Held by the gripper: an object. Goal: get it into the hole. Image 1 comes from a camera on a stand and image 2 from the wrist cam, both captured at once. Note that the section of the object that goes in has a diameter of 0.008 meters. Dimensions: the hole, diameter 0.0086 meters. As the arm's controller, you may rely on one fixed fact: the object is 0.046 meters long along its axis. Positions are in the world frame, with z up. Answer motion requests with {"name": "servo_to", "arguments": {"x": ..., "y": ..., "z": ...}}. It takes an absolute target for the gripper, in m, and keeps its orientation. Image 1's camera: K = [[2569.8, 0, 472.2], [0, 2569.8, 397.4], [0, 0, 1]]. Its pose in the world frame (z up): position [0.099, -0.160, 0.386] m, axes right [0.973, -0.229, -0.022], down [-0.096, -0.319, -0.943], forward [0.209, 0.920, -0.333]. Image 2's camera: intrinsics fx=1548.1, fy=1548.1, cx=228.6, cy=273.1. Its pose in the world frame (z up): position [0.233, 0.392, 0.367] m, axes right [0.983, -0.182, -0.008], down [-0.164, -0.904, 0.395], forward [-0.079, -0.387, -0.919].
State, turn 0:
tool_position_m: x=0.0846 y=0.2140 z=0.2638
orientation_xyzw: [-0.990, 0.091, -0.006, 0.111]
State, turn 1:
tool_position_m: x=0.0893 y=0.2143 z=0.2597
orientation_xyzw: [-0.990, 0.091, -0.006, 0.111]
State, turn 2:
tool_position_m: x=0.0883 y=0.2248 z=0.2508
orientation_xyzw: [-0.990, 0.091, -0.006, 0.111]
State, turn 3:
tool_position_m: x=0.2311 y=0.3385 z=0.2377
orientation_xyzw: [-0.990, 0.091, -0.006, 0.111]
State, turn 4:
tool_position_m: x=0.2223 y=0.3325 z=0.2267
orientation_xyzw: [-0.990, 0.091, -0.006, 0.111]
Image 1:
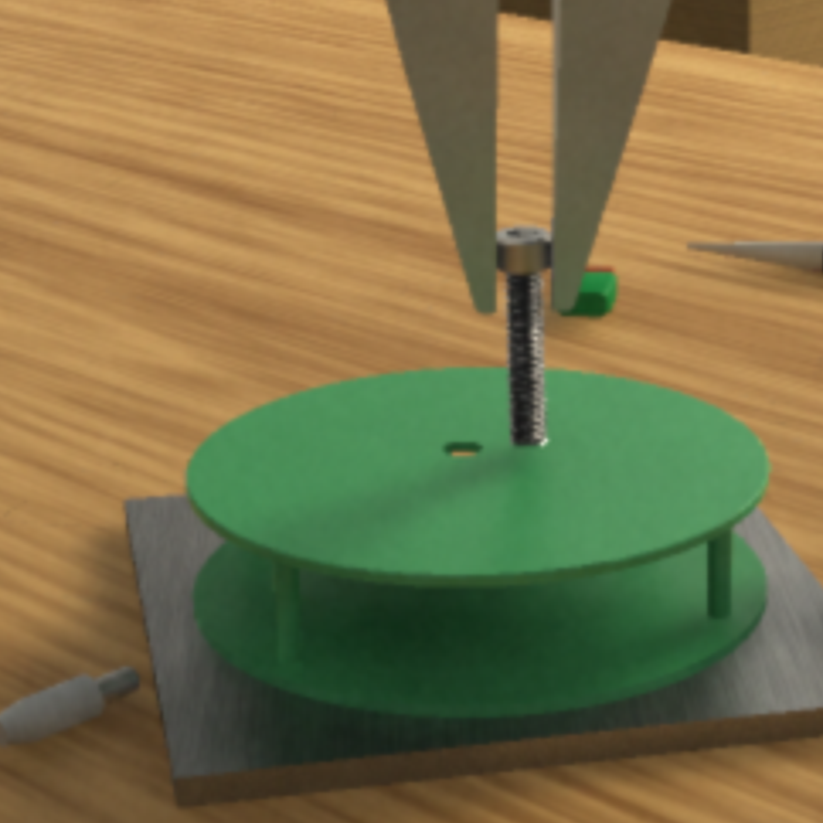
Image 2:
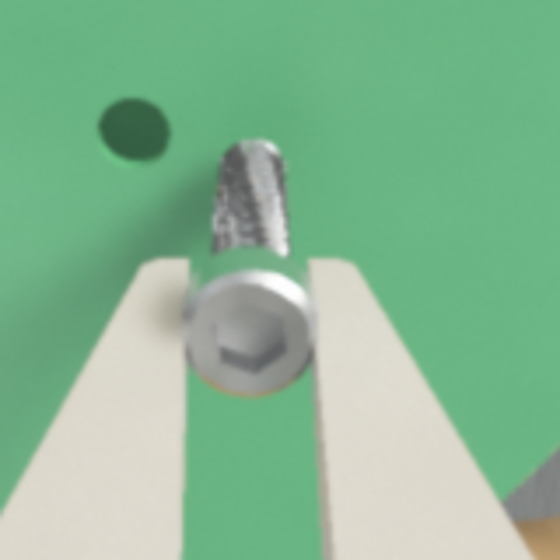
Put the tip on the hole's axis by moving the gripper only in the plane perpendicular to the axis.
{"name": "servo_to", "arguments": {"x": 0.2095, "y": 0.3387, "z": 0.2267}}

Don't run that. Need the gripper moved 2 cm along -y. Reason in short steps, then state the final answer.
Now at x=0.2223 y=0.3325 z=0.2267
Move by x=0.0000 y=-0.0200 z=0.0000
x: 0.2223 + 0.0000 = 0.2223
y: 0.3325 - 0.0200 = 0.3125
z: 0.2267 + 0.0000 = 0.2267
Answer: {"name": "servo_to", "arguments": {"x": 0.2223, "y": 0.3125, "z": 0.2267}}
